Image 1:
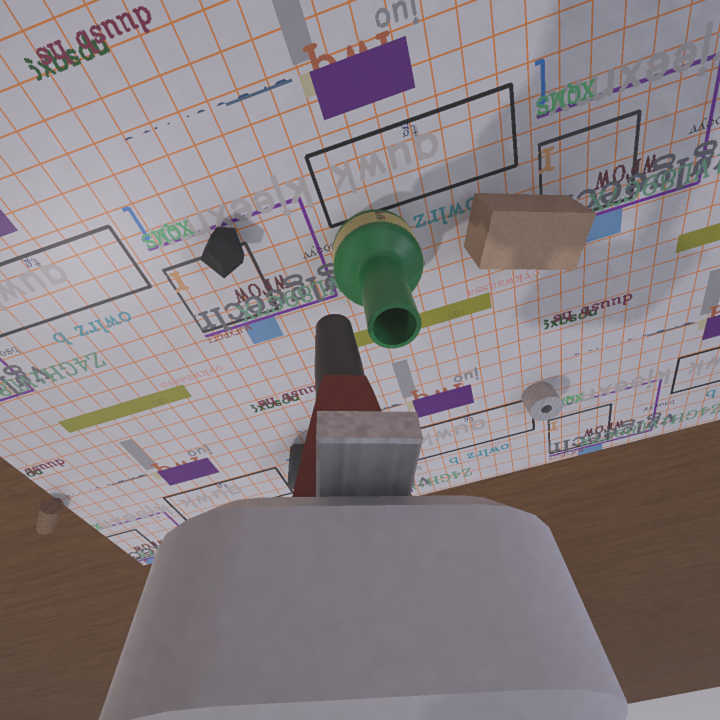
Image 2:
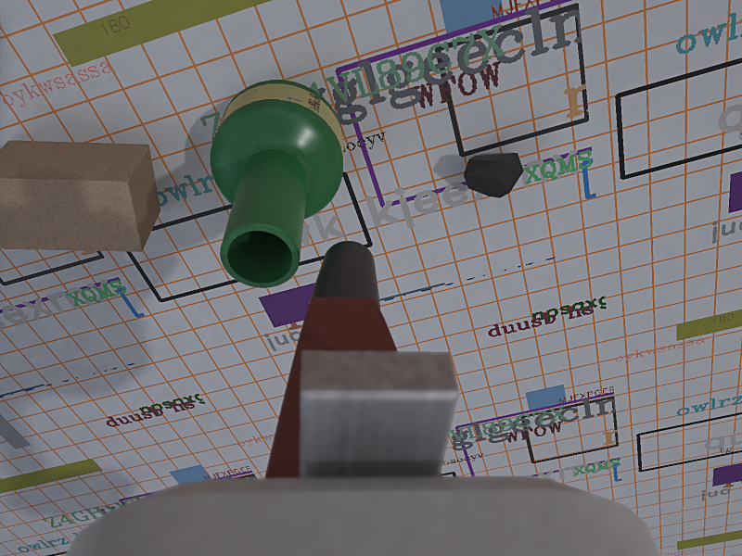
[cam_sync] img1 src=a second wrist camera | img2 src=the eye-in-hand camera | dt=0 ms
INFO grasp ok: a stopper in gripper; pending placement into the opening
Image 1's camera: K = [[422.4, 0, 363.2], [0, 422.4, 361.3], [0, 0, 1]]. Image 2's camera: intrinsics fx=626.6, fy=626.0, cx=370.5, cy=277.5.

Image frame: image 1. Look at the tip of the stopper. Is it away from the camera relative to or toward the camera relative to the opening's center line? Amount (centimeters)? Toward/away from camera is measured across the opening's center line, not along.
toward, 0.50 cm
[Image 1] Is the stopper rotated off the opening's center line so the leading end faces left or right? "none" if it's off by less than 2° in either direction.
none
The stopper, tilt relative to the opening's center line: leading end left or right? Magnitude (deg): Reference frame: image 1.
left, 1°
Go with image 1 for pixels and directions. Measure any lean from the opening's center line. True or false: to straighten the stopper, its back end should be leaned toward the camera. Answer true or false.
true
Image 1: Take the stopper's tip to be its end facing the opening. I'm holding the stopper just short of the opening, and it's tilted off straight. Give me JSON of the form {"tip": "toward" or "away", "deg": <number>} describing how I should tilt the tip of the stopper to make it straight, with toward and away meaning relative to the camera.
{"tip": "away", "deg": 9}
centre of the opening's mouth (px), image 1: (394, 327)
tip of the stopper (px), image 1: (333, 327)
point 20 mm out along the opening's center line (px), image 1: (403, 357)
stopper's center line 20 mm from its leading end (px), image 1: (338, 366)
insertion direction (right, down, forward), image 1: [-0.09, -0.60, 0.79]
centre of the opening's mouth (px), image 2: (260, 257)
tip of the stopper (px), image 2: (348, 263)
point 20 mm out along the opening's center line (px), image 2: (250, 305)
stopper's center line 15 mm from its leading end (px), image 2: (346, 291)
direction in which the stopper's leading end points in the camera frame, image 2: [0.01, -0.48, 0.88]
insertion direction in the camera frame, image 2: [-0.03, -0.60, 0.80]
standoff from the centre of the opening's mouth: 0.12 cm
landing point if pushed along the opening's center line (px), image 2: (348, 261)
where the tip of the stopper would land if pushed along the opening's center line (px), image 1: (333, 326)
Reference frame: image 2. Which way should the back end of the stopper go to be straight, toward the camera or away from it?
Away from the camera, by 8°.
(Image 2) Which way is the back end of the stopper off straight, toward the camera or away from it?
Toward the camera, by 8°.
